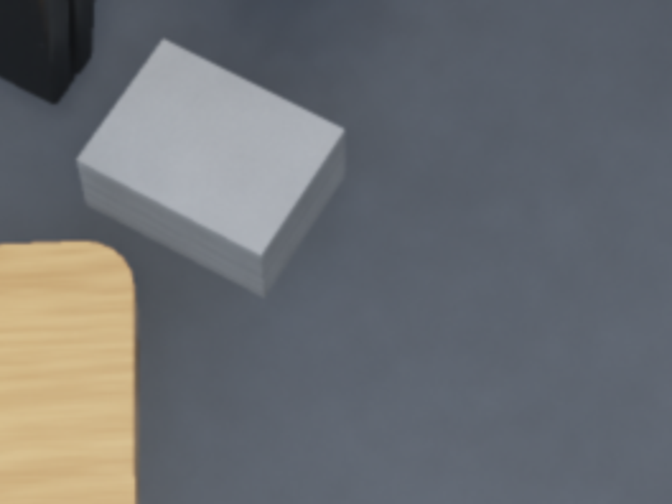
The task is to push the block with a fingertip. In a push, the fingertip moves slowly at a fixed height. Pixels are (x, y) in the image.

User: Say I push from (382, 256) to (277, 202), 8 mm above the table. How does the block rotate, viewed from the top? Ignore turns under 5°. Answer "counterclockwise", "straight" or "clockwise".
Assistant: straight
